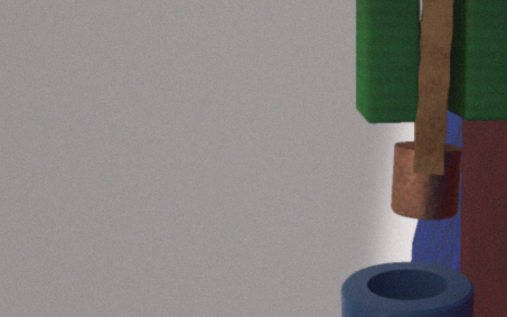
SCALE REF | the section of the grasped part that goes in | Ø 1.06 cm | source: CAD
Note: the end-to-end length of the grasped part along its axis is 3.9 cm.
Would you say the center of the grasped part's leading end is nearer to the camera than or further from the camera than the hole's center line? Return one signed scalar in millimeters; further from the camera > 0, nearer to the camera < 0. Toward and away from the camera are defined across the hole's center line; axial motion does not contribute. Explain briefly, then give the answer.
Tip at (424, 211), hole at (407, 283)
Gap along the axis ≈ 9.4 mm
Pushed straight in, it lands at (424, 270)
Its miss has a component of 13.3 px further from the camera
Scale that way ≈ 2.43 px/mm
Offset = 13.3 / 2.43 = 5.5 mm
=> 5.5
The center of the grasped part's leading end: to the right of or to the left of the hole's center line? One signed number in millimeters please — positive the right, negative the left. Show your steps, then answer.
Tip at (424, 211), hole at (407, 283)
Gap along the axis ≈ 9.4 mm
Pushed straight in, it lands at (424, 270)
Its miss has a component of 16.6 px to the right
Scale that way ≈ 6.53 px/mm
Offset = 16.6 / 6.53 = 2.5 mm
=> 2.5
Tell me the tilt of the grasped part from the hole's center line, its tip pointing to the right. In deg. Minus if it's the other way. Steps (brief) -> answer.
Tip at (424, 211)
30 mm back along its center line: (435, 20)
If it were straight, that would be at (424, 19)
The difference has a component of 11.4 px to the right
At about 6.45 px/mm, that's 11.4 / 6.45 = 1.8 mm
Its rear end leans asin(1.8 / 30) = 3° that way, so its tip points to the left
=> -3
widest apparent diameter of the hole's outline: 81 px
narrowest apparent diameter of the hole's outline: 31 px
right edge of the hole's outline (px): (447, 283)
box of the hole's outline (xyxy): [367, 269, 447, 300]
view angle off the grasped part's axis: 76°
